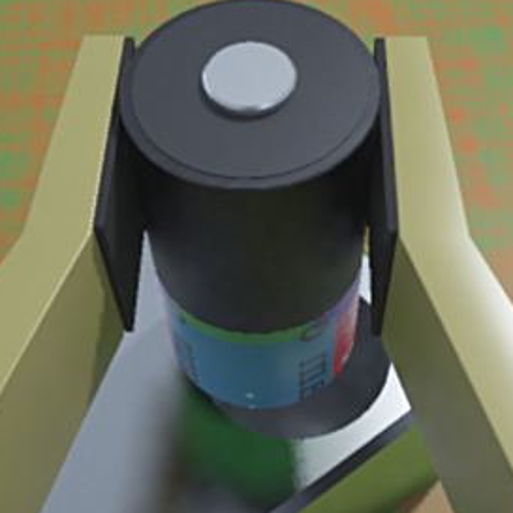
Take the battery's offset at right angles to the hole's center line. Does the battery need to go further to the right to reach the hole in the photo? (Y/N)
Y
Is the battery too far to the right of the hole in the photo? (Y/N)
N
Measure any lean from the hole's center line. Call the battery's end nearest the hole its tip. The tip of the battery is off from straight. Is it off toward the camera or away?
away
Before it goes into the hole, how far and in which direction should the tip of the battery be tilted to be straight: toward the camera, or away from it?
3° toward the camera
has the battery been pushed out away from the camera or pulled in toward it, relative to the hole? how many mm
pushed out away from the camera, 2.5 mm
